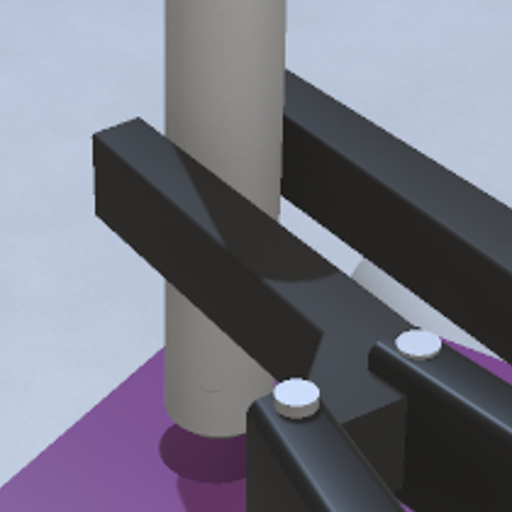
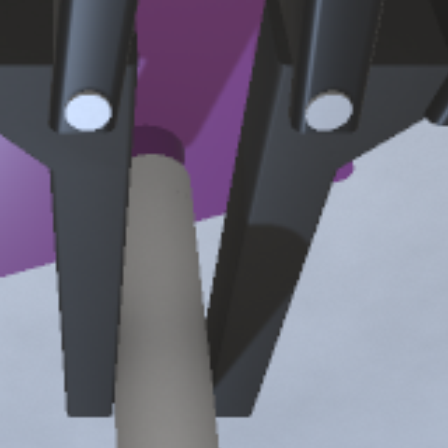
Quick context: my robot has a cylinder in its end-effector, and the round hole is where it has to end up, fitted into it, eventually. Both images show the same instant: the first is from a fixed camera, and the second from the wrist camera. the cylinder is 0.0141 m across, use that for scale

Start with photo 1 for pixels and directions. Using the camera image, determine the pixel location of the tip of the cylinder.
(218, 415)

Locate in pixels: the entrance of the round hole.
(214, 447)

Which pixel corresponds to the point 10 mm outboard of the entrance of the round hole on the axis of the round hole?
(215, 389)

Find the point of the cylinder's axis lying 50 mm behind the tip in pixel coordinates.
(224, 85)

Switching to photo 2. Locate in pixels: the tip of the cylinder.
(148, 178)

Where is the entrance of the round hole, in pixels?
(143, 158)

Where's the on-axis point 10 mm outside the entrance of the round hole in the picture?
(146, 197)

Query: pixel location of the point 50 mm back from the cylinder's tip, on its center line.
(165, 418)

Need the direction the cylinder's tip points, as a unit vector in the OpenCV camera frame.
[0.00, -0.79, 0.61]

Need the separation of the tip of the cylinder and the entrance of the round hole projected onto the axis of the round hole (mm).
6.9 mm

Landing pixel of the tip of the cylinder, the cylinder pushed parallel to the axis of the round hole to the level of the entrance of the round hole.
(146, 151)

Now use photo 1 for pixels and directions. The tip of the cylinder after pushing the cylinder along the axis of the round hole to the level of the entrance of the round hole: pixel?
(218, 455)

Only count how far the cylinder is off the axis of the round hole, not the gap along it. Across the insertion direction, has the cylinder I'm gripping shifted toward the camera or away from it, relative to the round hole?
It has shifted toward the camera.

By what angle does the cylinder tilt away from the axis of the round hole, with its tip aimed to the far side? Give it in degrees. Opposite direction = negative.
0

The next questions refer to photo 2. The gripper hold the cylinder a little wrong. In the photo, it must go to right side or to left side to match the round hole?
Left side

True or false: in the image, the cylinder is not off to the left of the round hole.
True
